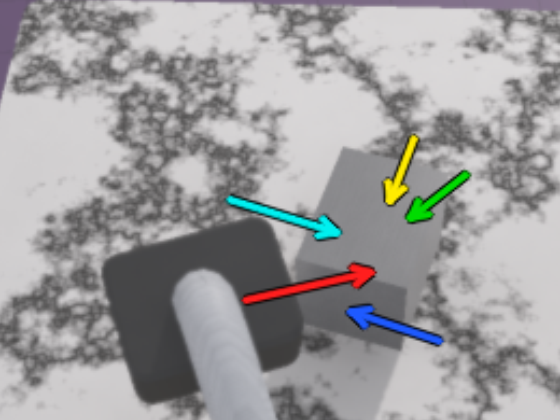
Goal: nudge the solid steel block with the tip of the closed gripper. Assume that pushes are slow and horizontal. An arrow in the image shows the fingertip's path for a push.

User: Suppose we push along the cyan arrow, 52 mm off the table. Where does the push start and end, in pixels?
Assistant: From (230, 199) to (336, 232)

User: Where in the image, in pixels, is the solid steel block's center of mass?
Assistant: (372, 248)

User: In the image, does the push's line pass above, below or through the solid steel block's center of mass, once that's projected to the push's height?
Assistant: Below it

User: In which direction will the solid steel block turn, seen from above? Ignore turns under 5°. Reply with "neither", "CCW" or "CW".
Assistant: CCW
